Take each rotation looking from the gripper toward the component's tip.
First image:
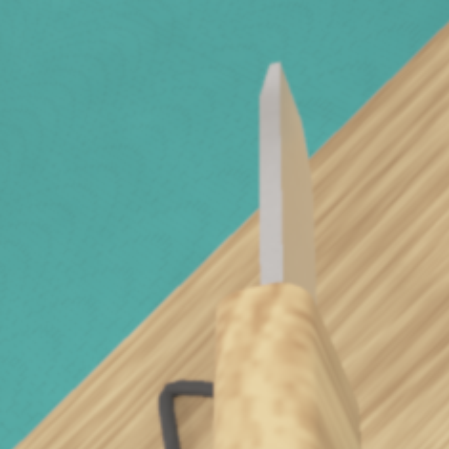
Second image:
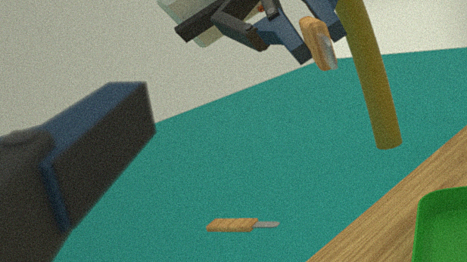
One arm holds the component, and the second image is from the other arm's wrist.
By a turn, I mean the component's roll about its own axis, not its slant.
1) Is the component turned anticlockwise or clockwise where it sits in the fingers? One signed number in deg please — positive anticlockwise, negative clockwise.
16
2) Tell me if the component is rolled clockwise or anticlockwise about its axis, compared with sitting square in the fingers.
Anticlockwise
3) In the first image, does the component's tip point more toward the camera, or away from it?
Away
